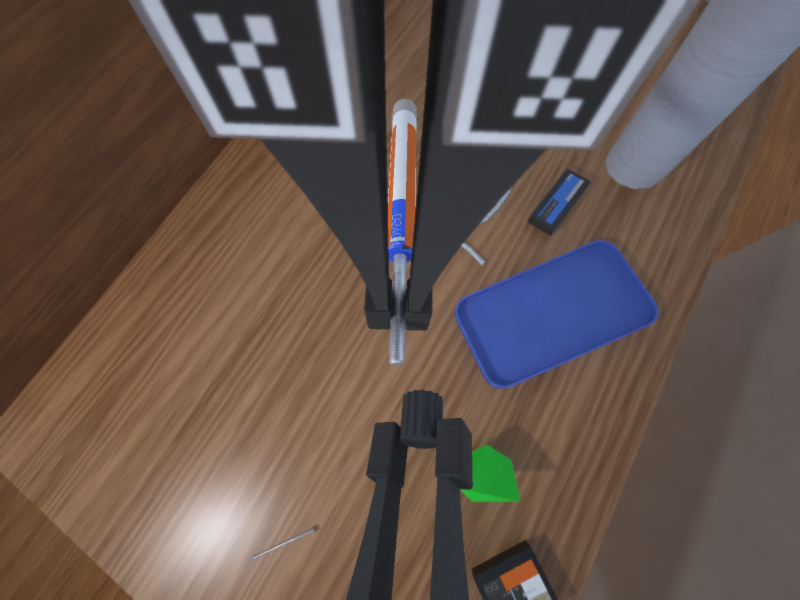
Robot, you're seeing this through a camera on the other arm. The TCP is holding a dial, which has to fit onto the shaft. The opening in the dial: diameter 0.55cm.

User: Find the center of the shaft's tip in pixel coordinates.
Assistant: [396, 364]
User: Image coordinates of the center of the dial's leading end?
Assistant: [422, 398]
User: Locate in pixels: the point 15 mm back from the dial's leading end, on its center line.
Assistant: [421, 439]
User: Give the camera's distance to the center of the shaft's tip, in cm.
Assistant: 11.6 cm
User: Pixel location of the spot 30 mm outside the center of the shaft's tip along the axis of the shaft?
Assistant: [393, 464]
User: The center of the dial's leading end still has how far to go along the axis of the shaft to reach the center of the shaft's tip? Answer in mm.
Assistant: 6.1 mm
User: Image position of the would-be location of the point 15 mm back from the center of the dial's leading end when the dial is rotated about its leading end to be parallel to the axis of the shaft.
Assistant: [423, 441]
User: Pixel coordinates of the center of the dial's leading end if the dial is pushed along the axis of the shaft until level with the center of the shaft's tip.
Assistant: [422, 382]
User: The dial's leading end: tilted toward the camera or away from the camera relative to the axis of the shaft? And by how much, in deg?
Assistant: Away, 10 deg
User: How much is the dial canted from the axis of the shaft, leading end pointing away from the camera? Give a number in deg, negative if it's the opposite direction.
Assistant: 10
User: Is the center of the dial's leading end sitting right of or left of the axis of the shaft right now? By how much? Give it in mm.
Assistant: Right, 9.4 mm
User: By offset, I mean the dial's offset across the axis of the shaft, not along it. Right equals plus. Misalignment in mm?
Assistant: 9.4 mm
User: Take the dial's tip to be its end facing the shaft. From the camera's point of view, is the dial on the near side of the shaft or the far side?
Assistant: The far side.
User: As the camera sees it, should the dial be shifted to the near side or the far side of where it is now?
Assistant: the near side
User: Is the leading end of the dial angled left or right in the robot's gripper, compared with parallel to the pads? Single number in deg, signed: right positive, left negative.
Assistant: -1
